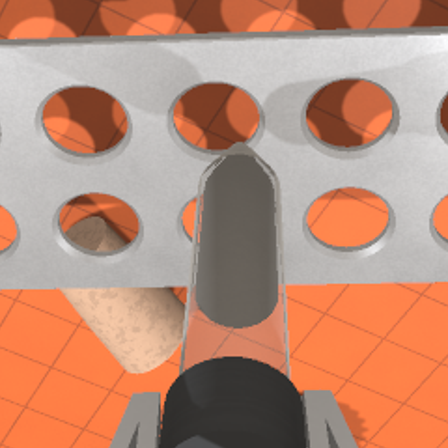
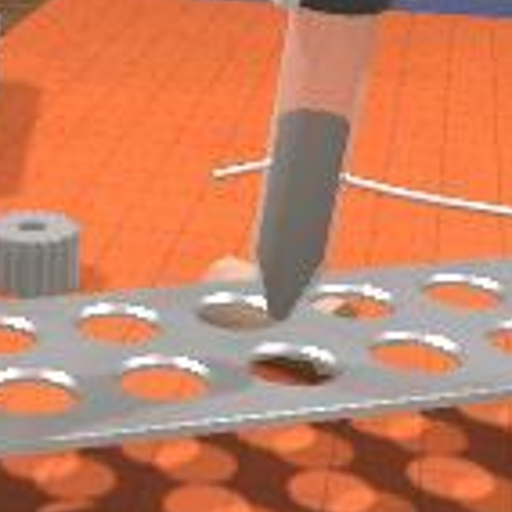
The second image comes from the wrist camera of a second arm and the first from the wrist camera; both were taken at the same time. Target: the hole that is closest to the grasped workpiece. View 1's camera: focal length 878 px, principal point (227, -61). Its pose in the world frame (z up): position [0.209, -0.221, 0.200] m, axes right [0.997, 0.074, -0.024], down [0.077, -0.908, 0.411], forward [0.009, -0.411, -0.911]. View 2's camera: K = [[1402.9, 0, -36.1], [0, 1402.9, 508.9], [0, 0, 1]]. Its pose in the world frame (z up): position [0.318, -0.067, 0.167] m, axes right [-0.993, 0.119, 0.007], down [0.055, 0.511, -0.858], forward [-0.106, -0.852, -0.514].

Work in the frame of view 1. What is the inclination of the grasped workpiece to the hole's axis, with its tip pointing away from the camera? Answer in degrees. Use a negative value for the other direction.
+6

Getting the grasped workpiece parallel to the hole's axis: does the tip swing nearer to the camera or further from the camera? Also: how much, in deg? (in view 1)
nearer, 6°

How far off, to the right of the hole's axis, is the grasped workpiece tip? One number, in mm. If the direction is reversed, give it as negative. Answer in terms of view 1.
+5.5

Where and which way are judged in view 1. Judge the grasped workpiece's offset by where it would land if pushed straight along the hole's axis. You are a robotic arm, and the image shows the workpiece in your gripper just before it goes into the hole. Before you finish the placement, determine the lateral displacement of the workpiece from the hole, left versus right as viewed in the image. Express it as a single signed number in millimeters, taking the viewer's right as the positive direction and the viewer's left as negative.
+5.5 mm

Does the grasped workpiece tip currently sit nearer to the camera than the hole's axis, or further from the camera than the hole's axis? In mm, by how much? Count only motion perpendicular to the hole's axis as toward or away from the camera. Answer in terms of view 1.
nearer, 1.6 mm
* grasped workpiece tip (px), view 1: (240, 150)
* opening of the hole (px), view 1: (215, 122)
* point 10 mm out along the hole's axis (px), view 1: (214, 150)
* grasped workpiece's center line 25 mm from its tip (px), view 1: (238, 222)
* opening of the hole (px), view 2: (292, 364)
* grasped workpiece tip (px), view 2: (277, 319)
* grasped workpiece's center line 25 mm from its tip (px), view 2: (297, 212)
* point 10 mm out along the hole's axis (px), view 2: (298, 322)
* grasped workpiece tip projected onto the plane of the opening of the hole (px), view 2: (270, 368)
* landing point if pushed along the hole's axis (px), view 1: (240, 117)

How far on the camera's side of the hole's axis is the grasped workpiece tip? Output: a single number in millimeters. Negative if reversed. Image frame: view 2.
+3.7

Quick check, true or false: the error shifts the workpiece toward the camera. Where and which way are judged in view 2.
True
